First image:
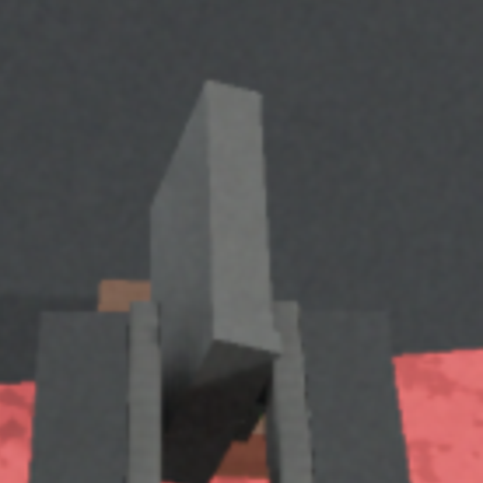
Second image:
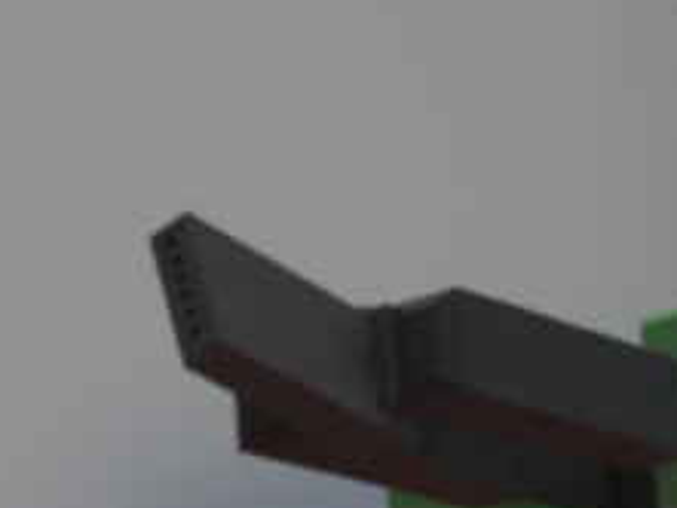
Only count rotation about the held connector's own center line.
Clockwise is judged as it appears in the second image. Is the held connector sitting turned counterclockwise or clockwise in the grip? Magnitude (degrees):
counterclockwise, 18°

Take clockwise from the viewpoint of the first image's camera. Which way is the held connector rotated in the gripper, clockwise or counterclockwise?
clockwise
